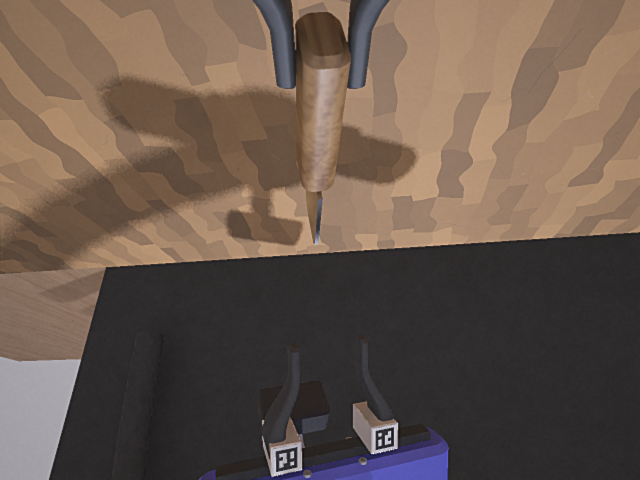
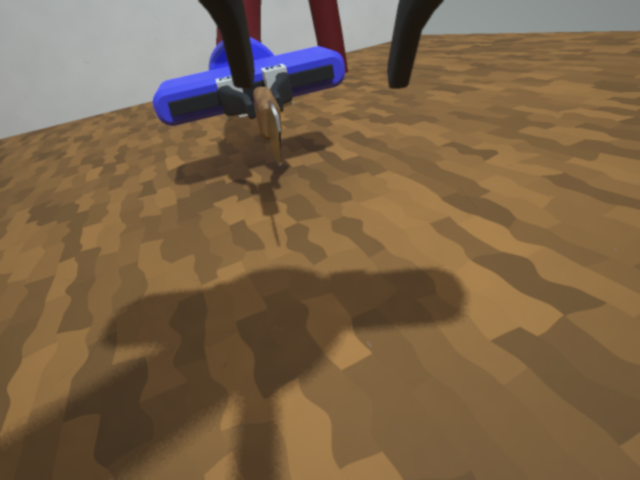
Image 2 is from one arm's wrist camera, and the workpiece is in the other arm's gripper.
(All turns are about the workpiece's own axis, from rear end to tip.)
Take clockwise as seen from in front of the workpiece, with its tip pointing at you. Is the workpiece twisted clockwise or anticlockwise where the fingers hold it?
clockwise
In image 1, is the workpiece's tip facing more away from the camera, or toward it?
away
